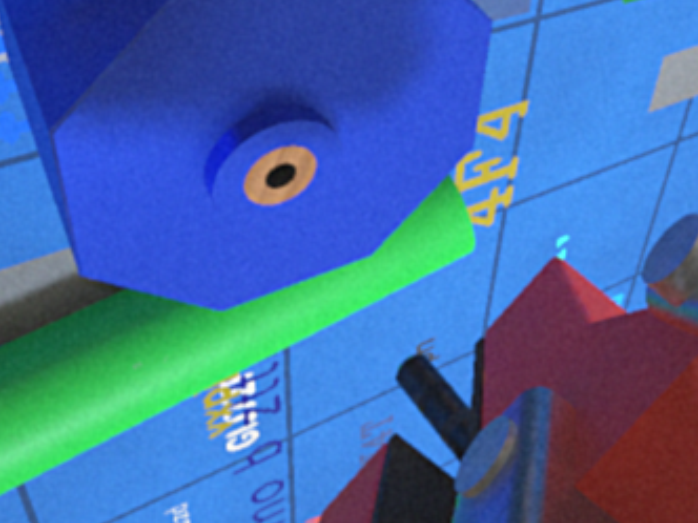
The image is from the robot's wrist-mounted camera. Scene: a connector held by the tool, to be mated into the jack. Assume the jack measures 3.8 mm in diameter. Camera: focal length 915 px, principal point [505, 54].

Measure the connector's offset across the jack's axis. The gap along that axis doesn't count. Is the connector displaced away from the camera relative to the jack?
No
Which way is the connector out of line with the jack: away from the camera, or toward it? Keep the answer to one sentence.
It is out of line toward the camera.
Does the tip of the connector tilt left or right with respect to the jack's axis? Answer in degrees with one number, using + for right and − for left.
-7
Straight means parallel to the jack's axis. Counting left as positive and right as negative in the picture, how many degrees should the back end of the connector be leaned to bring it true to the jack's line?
7°
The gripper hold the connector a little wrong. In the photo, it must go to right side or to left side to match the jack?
Left side
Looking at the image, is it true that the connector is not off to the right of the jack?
No
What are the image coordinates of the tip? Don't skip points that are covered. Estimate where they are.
[408, 365]
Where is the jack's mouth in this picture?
[280, 175]
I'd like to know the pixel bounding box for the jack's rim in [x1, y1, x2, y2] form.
[264, 162, 296, 188]
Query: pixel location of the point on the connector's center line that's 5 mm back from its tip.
[439, 403]
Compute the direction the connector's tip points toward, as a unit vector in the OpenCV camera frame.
[-0.61, -0.44, 0.66]
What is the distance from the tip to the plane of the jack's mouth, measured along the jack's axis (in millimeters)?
29 mm
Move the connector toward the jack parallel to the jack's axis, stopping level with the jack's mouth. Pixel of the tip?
[287, 164]
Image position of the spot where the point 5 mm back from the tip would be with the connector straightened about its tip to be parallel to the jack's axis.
[435, 409]
